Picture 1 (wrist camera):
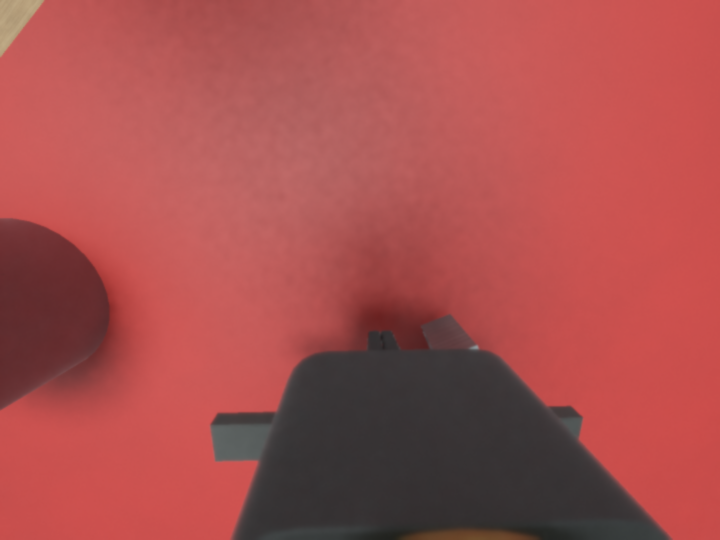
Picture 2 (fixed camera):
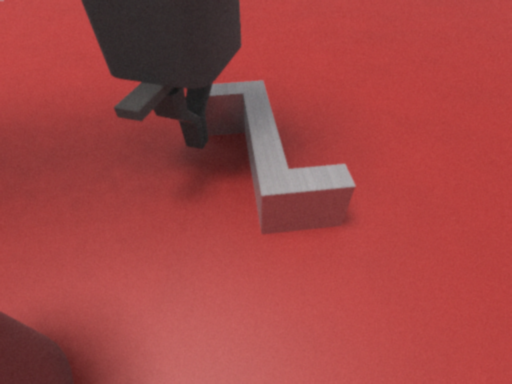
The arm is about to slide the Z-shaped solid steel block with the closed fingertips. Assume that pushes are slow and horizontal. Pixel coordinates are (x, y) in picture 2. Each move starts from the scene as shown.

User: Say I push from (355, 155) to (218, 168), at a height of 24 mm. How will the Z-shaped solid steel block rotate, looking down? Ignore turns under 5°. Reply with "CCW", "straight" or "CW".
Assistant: CW

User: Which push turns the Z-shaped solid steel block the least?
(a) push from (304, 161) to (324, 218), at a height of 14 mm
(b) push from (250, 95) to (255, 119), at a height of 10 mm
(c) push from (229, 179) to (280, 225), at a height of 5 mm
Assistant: (b)

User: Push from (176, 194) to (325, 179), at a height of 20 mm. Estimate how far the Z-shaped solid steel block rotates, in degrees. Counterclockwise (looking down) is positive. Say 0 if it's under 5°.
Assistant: 35

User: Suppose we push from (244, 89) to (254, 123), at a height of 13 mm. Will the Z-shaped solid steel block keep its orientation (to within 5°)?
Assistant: Yes.

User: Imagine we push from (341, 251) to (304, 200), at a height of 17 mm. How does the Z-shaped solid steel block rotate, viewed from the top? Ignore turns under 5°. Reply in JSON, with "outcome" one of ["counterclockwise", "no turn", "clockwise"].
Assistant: {"outcome": "no turn"}
